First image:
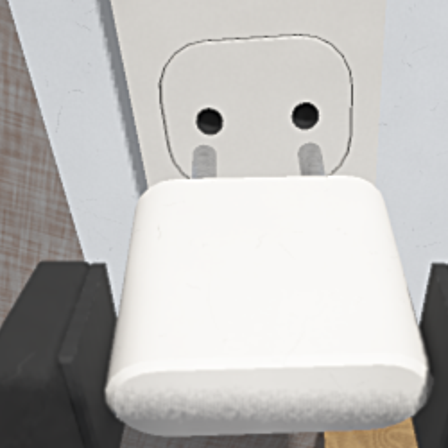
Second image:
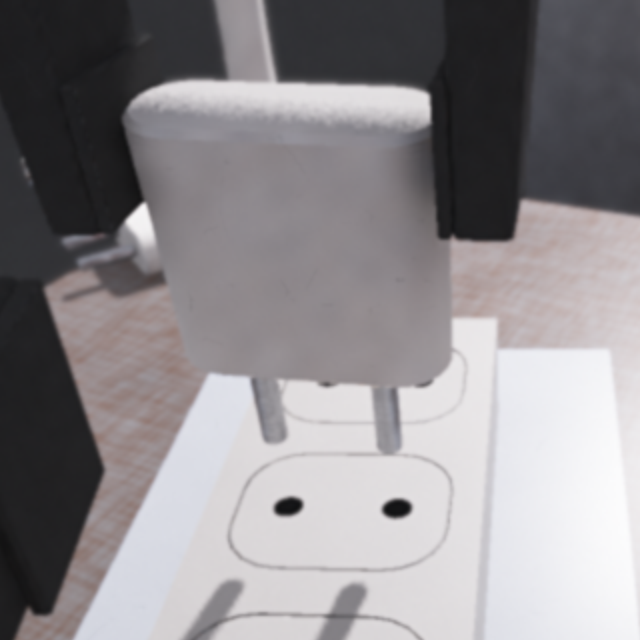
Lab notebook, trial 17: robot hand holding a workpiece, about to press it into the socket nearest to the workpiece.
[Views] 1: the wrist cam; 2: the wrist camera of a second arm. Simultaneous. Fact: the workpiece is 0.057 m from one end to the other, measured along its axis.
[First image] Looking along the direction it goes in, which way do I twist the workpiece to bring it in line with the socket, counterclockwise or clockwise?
Twist it 3.3° counterclockwise.

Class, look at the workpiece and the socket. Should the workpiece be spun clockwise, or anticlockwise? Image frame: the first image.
anticlockwise

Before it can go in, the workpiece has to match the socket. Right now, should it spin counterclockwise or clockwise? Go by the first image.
counterclockwise

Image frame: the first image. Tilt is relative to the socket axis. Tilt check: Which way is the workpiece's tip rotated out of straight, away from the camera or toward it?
The tip is rotated 6.4° toward the camera.

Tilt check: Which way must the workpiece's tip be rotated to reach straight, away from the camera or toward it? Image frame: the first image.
The tip must be rotated 6.4° away from the camera.

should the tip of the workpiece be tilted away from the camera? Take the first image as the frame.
yes

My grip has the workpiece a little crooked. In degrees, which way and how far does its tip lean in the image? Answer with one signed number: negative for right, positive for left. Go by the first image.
2.7°

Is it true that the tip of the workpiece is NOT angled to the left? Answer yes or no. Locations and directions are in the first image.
no

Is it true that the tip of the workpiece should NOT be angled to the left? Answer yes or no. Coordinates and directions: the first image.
yes
